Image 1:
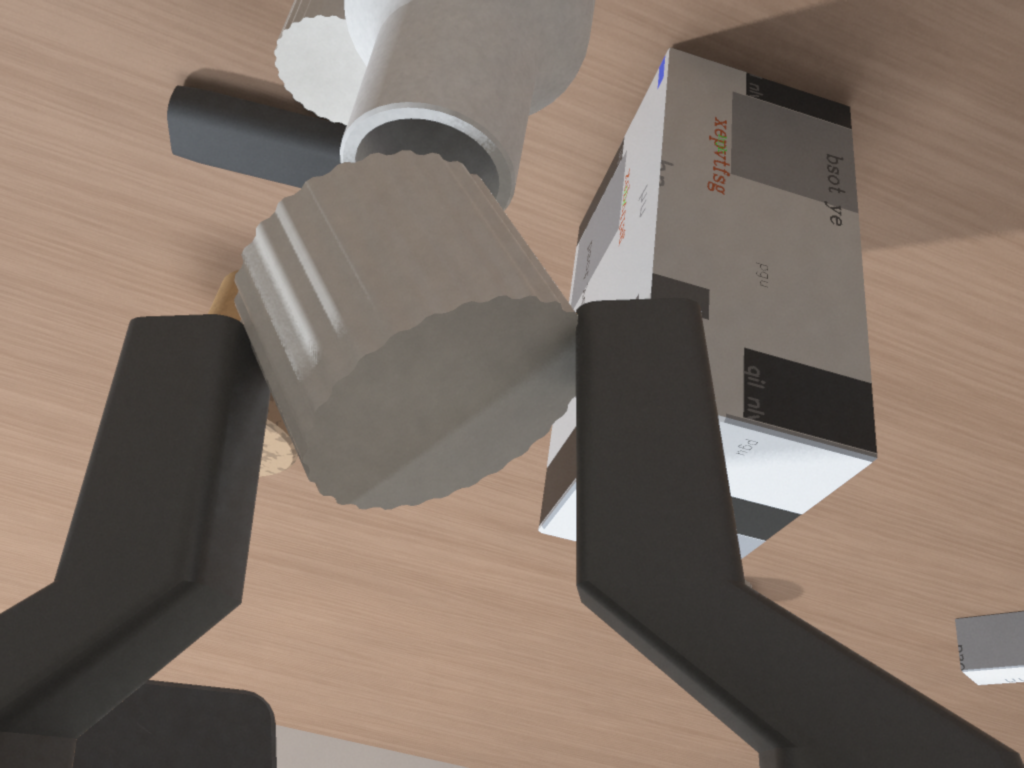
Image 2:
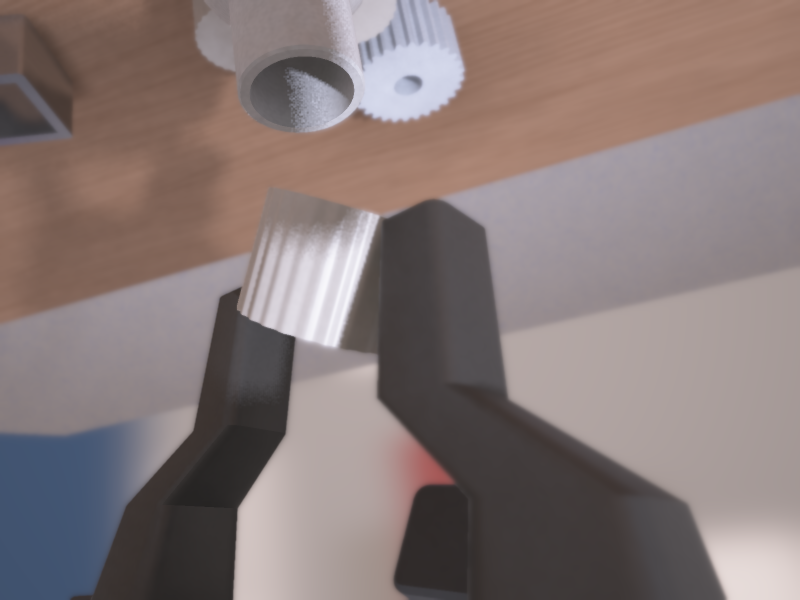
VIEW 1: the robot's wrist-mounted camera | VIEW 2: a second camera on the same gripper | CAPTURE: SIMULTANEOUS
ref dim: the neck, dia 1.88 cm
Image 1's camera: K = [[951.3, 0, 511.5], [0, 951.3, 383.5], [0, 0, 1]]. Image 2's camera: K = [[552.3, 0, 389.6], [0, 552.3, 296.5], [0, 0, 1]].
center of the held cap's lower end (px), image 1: (373, 267)

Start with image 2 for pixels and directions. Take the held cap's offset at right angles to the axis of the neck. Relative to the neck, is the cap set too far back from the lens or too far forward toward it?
Too far back from the lens, 4.3 mm.
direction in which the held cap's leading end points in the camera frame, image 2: [0.28, -0.96, -0.08]
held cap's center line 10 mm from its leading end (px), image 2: (335, 278)
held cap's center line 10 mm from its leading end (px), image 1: (416, 345)

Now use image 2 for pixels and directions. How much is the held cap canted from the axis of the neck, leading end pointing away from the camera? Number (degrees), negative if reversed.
-25.4
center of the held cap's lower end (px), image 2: (353, 212)
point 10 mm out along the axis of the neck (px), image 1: (408, 246)
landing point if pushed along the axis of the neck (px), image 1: (412, 128)
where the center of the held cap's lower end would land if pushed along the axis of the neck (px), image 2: (336, 109)

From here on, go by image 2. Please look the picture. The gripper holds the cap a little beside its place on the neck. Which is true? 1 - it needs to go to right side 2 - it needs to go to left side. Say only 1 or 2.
2

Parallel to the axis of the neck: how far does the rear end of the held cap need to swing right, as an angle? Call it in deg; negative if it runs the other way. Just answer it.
+24.4

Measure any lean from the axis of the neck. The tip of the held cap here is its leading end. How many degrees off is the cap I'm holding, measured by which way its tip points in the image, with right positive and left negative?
24.4°
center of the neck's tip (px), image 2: (302, 95)
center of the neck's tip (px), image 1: (427, 175)

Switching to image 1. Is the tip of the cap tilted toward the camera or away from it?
away

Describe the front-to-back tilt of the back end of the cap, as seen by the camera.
Leaning toward the camera
